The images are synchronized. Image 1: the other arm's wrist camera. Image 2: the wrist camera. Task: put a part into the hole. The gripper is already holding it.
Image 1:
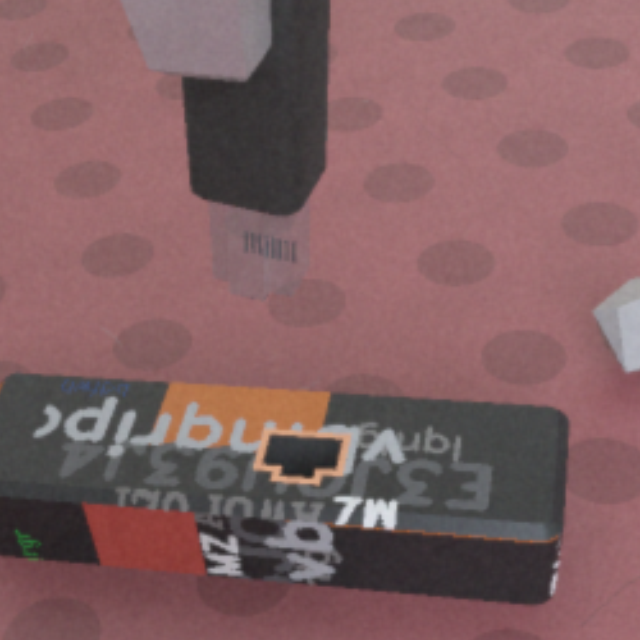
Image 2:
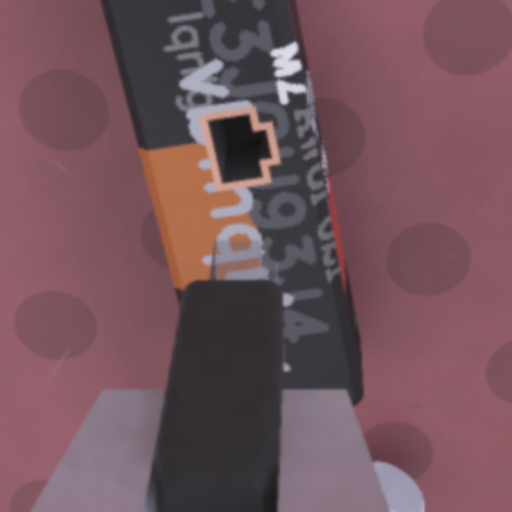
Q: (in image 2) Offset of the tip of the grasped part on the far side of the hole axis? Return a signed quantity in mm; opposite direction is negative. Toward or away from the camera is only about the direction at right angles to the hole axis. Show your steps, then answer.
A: Image 2: tip at [238, 276], hole at [235, 149]
Image 1: tip at [261, 274], hole at [302, 452]
Let g be the gap along the axis, d the offset away from image 2's camera, and s the offset to the right in image 2
s ≈ 2.6 mm
In image 2 it looks 18.1 mm out along the axis: 0.45 g + 0.89 d - 0.01 s = 18.1
In image 1 it looks 24.9 mm out along the axis: 0.72 g + 0.36 d - 0.6 s = 24.9
Solving: g = 35.6 mm, d = 2.4 mm
Answer: 2.4

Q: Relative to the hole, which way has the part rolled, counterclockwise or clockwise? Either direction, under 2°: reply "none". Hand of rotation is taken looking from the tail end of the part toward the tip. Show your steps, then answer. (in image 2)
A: Across its tip, its midline runs from [207, 276] to [269, 276]
Matched to the hole, that would run from [208, 281] to [268, 271]
So it's rolled about 10° clockwise
Answer: clockwise

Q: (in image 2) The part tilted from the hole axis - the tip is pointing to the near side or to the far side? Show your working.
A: If it were straight, the part would be seen about 32° from end-on
It's seen about 27° from end-on
Its tail end leans 32 - 27 = 5° to the near side, so its tip points to the far side
Answer: far side

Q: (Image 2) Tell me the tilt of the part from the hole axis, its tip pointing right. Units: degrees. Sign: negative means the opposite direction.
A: 0
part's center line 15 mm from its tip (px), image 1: [258, 180]
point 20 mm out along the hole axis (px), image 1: [292, 355]
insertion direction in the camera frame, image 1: [0.09, 0.65, 0.76]
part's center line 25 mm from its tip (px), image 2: [230, 367]
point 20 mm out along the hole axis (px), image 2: [228, 207]
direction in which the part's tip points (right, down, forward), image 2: [-0.01, -0.34, 0.94]
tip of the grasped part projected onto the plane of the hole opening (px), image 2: [249, 161]
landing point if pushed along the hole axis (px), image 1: [283, 459]
